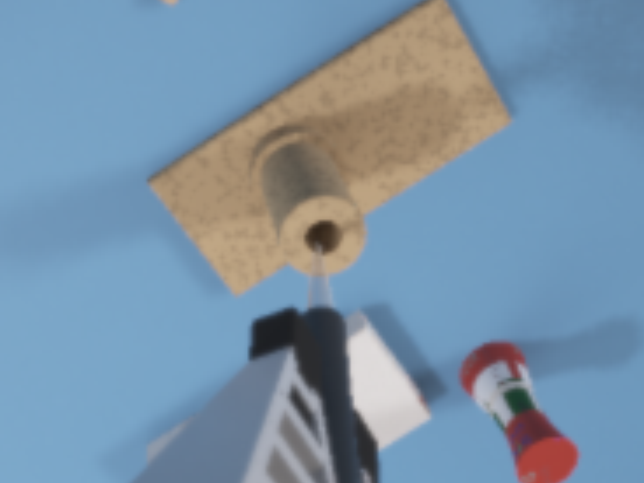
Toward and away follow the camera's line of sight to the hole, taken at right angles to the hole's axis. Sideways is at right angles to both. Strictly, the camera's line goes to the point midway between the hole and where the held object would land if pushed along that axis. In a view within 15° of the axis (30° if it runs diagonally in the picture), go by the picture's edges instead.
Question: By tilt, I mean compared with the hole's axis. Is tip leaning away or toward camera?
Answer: away
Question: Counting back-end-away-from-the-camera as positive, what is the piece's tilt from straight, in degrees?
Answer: -4 degrees
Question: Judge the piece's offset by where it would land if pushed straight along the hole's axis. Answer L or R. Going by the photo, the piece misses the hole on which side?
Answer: L
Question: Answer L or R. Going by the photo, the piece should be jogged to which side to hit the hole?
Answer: R
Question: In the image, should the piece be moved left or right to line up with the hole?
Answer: Right
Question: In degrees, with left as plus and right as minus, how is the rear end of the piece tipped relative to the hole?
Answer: +8°
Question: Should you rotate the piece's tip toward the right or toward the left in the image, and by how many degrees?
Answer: Toward the left, 8°
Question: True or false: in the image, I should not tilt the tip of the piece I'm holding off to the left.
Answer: False
